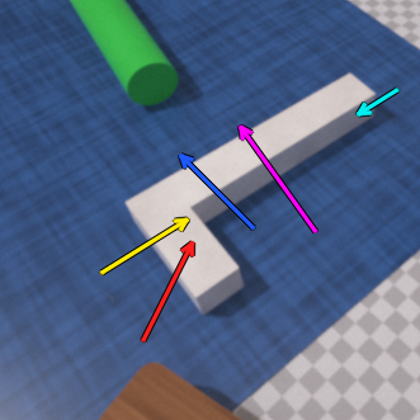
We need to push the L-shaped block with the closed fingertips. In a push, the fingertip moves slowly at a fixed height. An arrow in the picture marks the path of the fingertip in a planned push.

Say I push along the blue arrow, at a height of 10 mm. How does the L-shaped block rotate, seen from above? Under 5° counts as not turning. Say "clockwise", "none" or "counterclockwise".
clockwise
